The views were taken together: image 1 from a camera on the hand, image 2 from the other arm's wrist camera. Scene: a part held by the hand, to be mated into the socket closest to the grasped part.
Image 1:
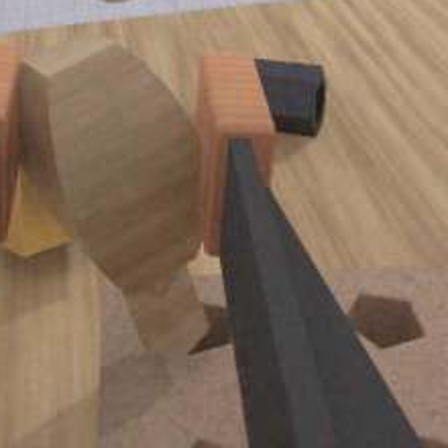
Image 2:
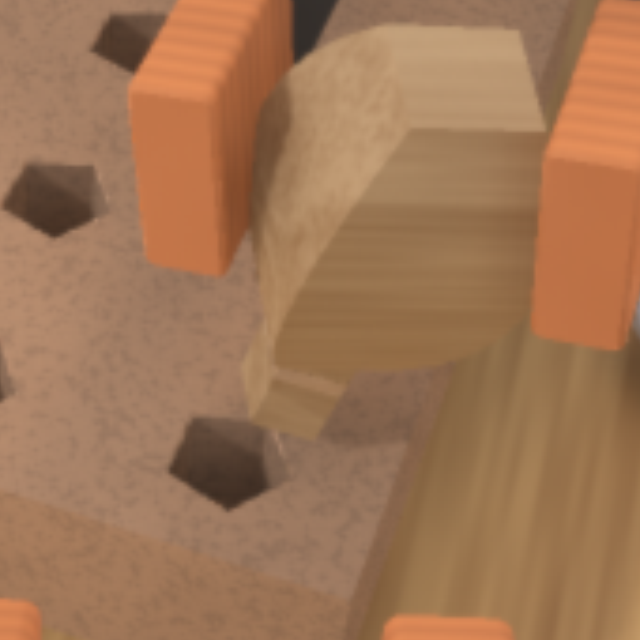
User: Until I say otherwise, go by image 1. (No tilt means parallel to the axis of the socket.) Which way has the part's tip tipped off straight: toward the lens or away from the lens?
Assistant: Toward the lens, by 4°.
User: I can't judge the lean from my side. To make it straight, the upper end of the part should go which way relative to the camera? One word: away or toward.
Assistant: toward
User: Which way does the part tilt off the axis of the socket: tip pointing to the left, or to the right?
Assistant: Right
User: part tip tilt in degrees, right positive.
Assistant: 13
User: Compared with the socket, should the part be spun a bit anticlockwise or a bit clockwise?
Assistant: clockwise
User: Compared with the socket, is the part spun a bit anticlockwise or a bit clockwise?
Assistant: anticlockwise
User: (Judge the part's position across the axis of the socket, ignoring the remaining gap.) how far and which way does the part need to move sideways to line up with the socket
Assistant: 4 mm right
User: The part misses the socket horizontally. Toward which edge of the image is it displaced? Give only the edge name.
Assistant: left
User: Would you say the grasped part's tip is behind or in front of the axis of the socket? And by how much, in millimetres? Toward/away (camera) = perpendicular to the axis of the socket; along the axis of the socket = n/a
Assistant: 6 mm in front
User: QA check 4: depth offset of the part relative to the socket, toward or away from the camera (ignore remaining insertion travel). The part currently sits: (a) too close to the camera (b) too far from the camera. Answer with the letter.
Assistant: a
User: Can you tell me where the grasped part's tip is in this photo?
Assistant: [175, 334]
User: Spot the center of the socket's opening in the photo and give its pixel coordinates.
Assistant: [197, 325]
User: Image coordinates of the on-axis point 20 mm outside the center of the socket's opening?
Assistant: [189, 225]
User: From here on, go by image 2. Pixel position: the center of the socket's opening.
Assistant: [229, 457]
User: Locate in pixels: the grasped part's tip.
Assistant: [287, 396]
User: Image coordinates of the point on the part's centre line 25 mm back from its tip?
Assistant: [365, 258]
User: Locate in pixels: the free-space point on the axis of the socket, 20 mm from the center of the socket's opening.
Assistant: [242, 327]
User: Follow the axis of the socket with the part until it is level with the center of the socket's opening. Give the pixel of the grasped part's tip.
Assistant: [284, 421]
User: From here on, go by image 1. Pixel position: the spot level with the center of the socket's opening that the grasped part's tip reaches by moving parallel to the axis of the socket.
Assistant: [177, 355]
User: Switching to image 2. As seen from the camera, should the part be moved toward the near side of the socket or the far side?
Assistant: near
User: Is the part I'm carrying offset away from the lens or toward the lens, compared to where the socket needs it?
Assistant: It's offset away from the lens.
